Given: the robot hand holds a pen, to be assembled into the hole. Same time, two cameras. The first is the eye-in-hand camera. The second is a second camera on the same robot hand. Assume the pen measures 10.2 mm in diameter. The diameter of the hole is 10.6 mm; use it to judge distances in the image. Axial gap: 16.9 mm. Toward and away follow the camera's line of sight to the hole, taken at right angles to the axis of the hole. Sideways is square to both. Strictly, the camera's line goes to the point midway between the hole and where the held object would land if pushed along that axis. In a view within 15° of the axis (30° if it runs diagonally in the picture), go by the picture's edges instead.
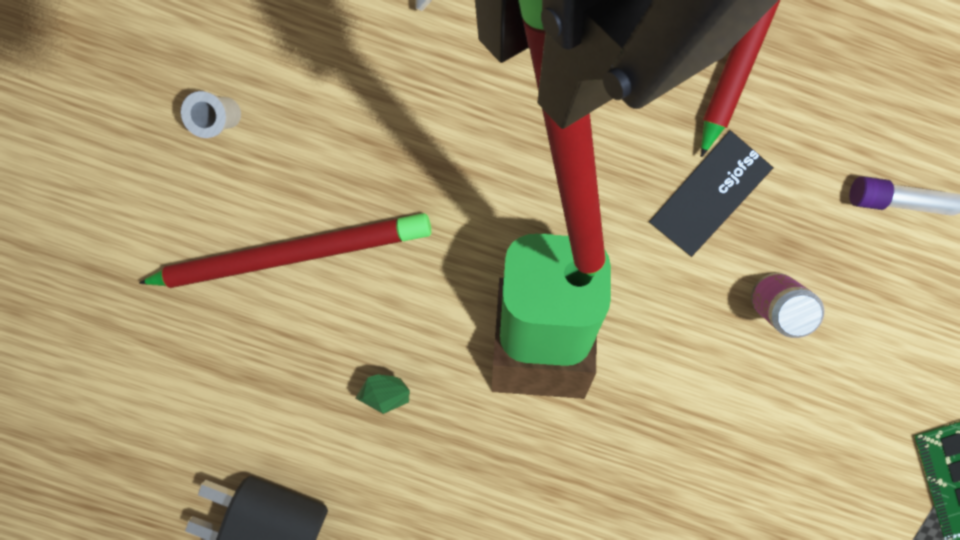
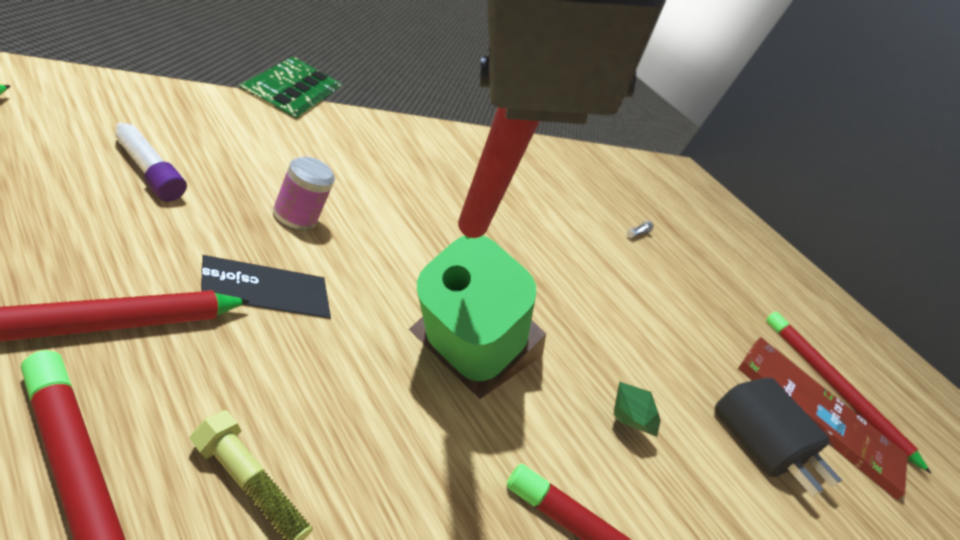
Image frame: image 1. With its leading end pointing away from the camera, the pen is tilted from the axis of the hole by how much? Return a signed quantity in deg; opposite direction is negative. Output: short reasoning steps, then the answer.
Leading end at [592, 276]
50 mm back along its center line: [580, 203]
If it were straight, that would be at [619, 200]
The difference has a component of 12.1 px closer to the camera
At about 3.17 px/mm, that's 12.1 / 3.17 = 3.8 mm
Its tail end leans asin(3.8 / 50) = 4° that way, so its leading end points farther from the camera
Final answer: 4
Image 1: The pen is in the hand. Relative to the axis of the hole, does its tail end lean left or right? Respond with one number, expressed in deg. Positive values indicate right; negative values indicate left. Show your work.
Leading end at [592, 276]
50 mm back along its center line: [580, 203]
If it were straight, that would be at [619, 200]
The difference has a component of 35.8 px left
At about 3.72 px/mm, that's 35.8 / 3.72 = 9.6 mm
Its tail end leans asin(9.6 / 50) = 11° that way, so its leading end points right
Final answer: -11
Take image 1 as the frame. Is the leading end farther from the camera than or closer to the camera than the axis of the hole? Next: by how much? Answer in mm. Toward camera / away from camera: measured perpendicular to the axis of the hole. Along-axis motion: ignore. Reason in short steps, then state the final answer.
Image 1: leading end at [592, 276], hole at [578, 273]
Image 2: leading end at [467, 237], hole at [456, 278]
Let g be the gap along the axis, d the offset away from image 1's camera, and s the offset to the right in image 1
s ≈ 4.7 mm
In image 1 it looks 0.6 mm out along the axis: 0.43 g + 0.9 d - 0.02 s = 0.6
In image 2 it looks 13.6 mm out along the axis: 0.41 g - 0.37 d + 0.83 s = 13.6
Solving: g = 17.0 mm, d = -7.4 mm
Final answer: closer, 7.4 mm
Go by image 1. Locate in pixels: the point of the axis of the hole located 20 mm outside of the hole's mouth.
[586, 249]
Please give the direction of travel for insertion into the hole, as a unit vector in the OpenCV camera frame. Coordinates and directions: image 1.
[0.00, 0.41, 0.91]
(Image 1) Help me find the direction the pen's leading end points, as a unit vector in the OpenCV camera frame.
[0.21, 0.40, 0.89]
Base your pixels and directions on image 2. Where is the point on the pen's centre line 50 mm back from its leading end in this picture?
[492, 177]
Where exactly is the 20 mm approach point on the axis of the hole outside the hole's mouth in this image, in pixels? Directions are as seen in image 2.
[454, 254]
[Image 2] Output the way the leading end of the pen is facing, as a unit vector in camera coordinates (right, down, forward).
[-0.16, 0.29, 0.94]
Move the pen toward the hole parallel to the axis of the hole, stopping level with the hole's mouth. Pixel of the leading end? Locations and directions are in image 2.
[468, 259]
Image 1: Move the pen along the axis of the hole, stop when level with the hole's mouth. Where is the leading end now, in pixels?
[585, 295]
